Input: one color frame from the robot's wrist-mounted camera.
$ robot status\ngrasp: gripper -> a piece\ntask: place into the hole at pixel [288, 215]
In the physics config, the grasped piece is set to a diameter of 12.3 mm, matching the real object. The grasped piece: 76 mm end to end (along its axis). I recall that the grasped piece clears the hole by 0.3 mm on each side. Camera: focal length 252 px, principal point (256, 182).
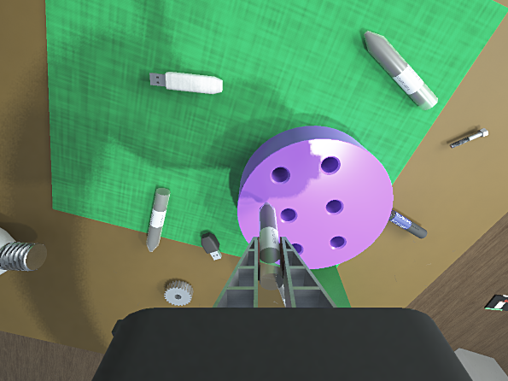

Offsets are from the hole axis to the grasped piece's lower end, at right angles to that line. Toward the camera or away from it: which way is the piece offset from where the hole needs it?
Toward

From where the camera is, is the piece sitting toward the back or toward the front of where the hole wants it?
front

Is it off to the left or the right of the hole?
left

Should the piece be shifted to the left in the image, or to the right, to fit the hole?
It should be shifted to the right.
